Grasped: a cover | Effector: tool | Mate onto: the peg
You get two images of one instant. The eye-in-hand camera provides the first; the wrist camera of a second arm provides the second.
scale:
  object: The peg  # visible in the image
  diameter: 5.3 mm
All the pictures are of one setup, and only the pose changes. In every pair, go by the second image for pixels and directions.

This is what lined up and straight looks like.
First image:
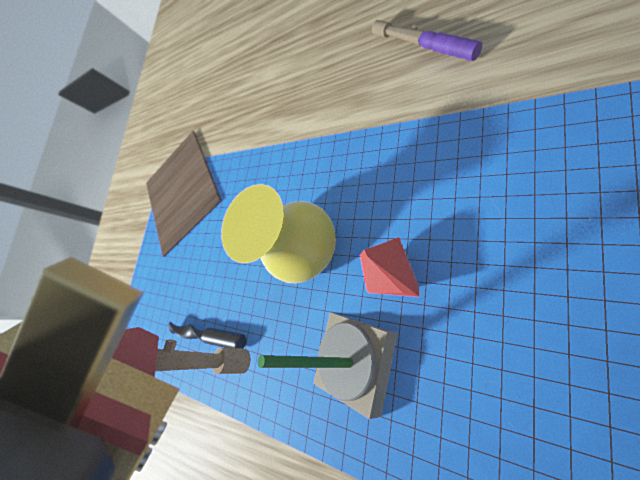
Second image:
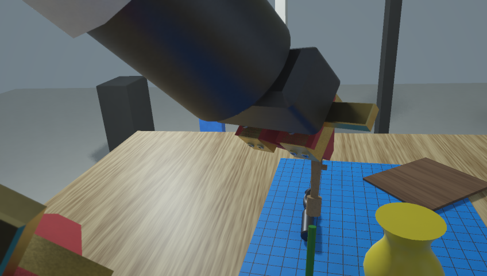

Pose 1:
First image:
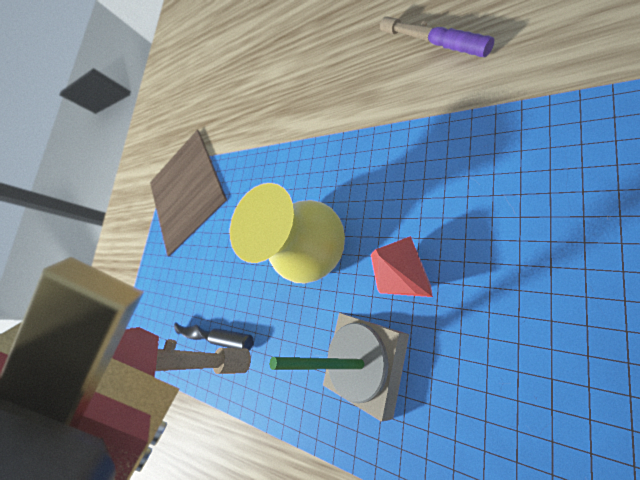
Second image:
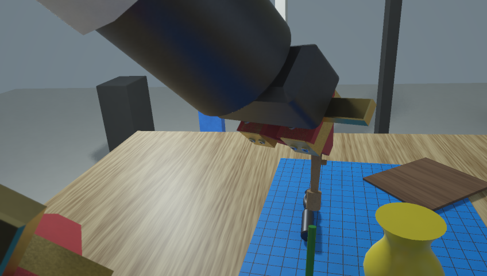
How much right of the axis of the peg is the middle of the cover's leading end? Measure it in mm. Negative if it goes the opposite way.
-0.3

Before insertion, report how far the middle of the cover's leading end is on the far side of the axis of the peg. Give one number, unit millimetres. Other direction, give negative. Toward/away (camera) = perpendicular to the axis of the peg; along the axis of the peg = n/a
+5.6

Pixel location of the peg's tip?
(312, 226)
